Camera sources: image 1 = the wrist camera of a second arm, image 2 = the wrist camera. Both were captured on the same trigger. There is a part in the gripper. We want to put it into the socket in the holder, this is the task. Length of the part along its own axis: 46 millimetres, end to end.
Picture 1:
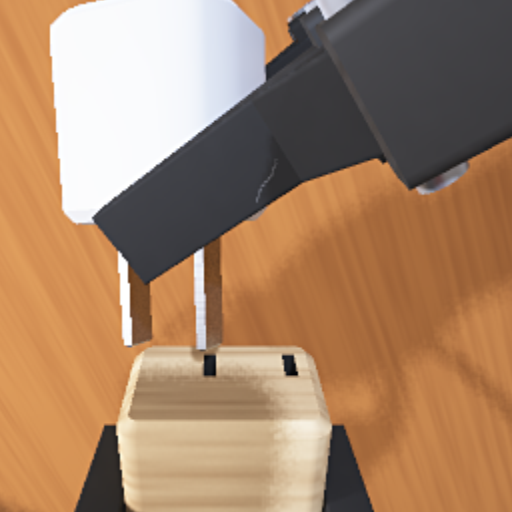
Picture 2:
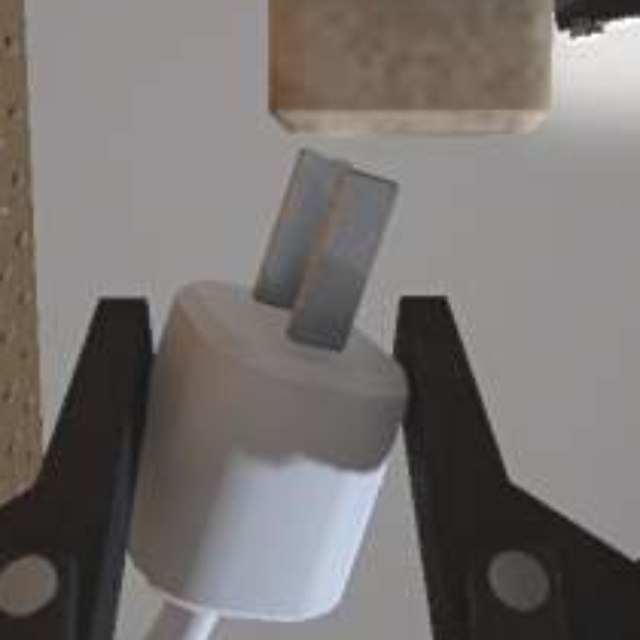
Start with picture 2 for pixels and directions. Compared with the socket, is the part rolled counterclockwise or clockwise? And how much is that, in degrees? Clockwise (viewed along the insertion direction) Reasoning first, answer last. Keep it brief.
Across its tip, its midline runs from (322,156) to (372,171)
Matched to the socket, that would run from (320,155) to (375,173)
So it's rolled about 23° clockwise
Answer: Clockwise, 23 degrees
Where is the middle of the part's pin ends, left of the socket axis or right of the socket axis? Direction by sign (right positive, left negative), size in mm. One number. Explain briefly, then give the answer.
Tip at (348,164), socket at (356,133)
Gap along the axis ≈ 3.2 mm
Pushed straight in, it lands at (348,134)
Its miss has a component of 8.6 px left
Scale that way ≈ 9.77 px/mm
Offset = 8.6 / 9.77 = 0.9 mm
Answer: -0.9
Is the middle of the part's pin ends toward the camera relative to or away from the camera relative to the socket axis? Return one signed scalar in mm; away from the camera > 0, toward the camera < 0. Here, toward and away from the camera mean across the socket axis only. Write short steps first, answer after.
Picture 2: tip at (348,164), socket at (356,133)
Picture 1: tip at (173,345), socket at (249,365)
Let g be the gap along the axis, d the offset away from picture 2's camera, and s the offset to the right in picture 2
s ≈ -0.9 mm
In picture 2 it looks 3.4 mm out along the axis: 1.0 g + 0.01 d = 3.4
In picture 1 it looks -12.0 mm across the axis (right is positive): -1.0 d + 0.08 s = -12.0
Solving: g = 3.3 mm, d = 11.9 mm
Answer: 11.9
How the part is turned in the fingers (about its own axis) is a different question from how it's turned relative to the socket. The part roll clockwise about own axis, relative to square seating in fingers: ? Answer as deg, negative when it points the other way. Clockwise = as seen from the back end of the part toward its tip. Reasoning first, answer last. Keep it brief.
Across its tip, its midline runs from (322,156) to (372,171)
Square in the fingers, that would run from (320,155) to (375,173)
So it's rolled about 19° clockwise
Answer: 19
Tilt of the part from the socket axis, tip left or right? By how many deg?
Right, 19 degrees
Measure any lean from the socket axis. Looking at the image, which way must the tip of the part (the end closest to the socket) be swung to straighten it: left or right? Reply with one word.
left
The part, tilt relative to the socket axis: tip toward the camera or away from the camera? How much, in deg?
Toward, 1 degree
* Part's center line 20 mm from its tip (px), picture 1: (167,213)
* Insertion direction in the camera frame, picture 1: [0.00, 0.87, 0.50]
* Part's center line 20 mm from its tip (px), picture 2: (290,334)
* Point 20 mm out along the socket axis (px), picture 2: (356,341)
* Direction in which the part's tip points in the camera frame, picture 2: [0.32, -0.95, -0.06]
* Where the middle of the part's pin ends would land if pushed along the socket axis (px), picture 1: (174,363)
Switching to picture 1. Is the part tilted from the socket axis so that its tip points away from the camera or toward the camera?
Toward
